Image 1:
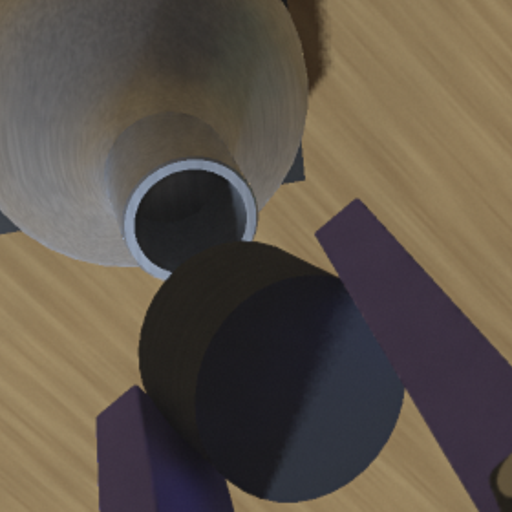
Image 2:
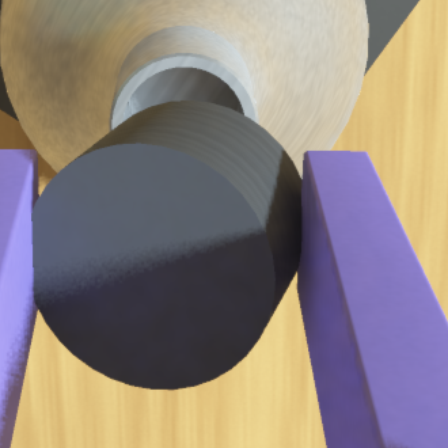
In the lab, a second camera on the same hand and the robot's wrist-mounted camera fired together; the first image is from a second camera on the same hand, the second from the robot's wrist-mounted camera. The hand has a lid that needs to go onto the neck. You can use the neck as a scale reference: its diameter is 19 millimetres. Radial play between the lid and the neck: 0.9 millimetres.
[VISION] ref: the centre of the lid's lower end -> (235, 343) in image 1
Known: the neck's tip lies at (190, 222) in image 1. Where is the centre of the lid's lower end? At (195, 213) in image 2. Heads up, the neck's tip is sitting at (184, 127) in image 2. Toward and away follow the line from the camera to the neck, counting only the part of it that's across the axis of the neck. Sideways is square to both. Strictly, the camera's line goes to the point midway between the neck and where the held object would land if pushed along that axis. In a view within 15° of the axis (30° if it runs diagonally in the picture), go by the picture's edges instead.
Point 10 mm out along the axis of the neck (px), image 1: (205, 253)
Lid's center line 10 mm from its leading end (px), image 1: (274, 370)
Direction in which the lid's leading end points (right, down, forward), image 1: [-0.29, -0.10, 0.95]
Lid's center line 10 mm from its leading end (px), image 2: (167, 246)
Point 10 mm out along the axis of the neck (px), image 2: (184, 149)
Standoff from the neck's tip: 32.8 mm
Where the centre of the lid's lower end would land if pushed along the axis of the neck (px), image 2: (192, 129)
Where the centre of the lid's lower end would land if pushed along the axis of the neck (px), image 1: (183, 226)
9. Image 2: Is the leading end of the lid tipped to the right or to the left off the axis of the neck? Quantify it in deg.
16 deg right
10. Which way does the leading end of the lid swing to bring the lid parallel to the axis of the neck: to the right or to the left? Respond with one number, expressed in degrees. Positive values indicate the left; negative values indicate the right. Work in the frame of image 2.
16
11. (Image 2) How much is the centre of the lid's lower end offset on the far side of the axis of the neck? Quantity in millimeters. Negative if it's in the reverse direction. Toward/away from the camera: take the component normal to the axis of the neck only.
0.3
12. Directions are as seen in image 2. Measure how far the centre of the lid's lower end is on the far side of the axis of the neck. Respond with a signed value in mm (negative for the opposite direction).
0.3
